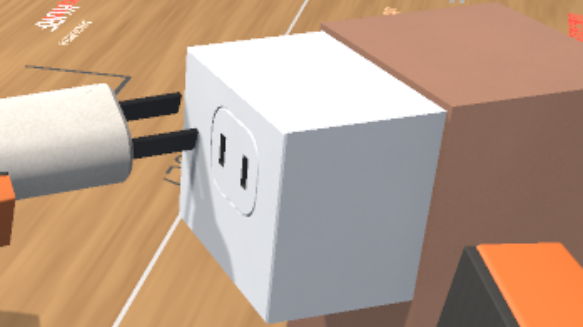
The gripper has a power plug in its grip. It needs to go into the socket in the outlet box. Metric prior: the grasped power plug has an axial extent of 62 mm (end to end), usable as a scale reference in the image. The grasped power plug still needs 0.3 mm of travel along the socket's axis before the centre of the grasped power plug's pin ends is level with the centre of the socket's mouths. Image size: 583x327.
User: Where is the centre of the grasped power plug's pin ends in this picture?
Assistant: x=187, y=120

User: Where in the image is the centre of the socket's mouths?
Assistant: x=233, y=161

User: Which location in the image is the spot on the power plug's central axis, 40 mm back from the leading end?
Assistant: x=34, y=145

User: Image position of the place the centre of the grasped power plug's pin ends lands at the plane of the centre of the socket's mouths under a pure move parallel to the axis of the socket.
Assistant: x=189, y=120

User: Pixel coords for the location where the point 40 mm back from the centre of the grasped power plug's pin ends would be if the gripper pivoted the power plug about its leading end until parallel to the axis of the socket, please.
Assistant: x=34, y=140

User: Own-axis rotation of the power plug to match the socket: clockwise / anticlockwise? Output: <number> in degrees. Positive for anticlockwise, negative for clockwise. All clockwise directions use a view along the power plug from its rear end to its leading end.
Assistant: 24

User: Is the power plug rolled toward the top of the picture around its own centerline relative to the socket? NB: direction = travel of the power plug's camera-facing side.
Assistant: no

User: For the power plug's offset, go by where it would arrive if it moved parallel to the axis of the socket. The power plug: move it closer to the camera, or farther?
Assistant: Closer

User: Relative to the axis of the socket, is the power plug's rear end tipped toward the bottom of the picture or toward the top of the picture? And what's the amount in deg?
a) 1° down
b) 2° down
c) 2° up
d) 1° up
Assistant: b

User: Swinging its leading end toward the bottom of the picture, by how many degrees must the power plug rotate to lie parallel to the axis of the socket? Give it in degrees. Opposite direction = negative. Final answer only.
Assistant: 2
